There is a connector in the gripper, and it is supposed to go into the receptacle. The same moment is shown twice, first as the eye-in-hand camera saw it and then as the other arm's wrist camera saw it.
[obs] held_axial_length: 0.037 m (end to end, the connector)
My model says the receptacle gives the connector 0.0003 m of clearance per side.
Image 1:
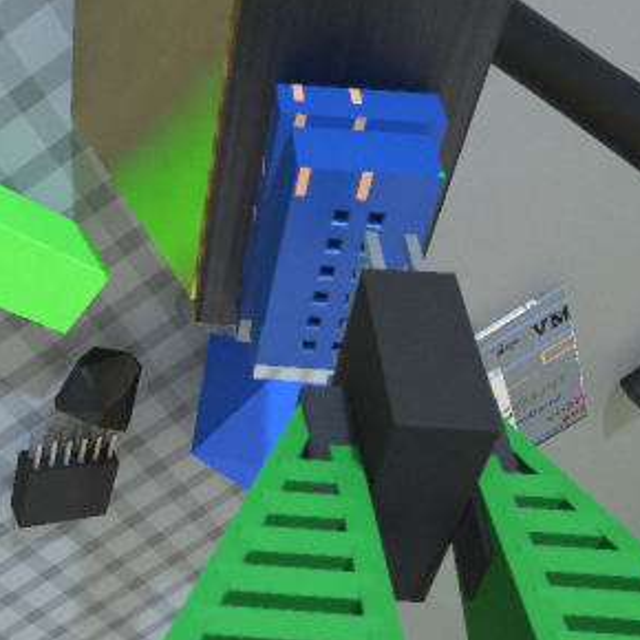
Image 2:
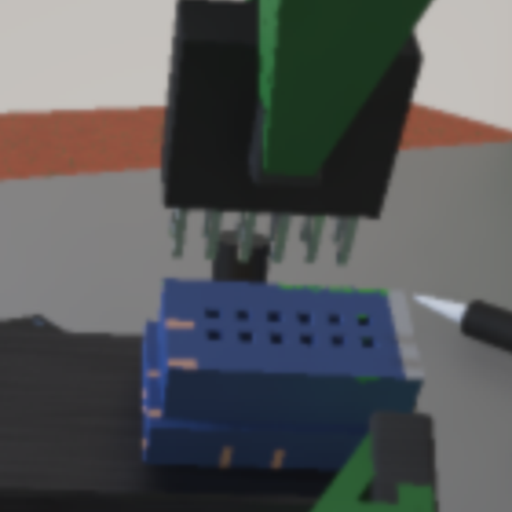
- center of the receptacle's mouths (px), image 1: [340, 287]
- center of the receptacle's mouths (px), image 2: [291, 327]
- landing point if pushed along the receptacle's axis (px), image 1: [355, 246]
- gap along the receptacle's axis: 16 mm
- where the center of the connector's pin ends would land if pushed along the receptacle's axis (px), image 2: [244, 322]
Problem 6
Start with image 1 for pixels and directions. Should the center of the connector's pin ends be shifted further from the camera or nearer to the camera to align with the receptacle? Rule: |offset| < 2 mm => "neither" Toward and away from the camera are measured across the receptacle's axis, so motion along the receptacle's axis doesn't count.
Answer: further
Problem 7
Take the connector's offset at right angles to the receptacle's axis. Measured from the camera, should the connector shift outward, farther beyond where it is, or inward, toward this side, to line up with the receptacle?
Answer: Outward
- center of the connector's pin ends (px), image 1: [368, 313]
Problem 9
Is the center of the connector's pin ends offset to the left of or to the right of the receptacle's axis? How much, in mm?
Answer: right, 3 mm
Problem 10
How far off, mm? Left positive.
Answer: -3 mm
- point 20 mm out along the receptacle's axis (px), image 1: [355, 373]
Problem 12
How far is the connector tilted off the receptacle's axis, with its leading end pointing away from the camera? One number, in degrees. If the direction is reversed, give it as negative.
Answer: 0
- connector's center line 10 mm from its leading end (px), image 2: [268, 195]
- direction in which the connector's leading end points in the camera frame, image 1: [0.08, -0.70, 0.71]
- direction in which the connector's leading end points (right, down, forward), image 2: [-0.13, 0.65, 0.75]
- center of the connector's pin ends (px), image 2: [258, 247]
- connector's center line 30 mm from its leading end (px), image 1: [400, 472]
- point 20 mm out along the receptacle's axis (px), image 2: [313, 231]
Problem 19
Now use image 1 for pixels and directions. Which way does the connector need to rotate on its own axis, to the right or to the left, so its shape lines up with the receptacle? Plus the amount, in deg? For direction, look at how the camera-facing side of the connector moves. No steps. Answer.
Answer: right, 1 degree
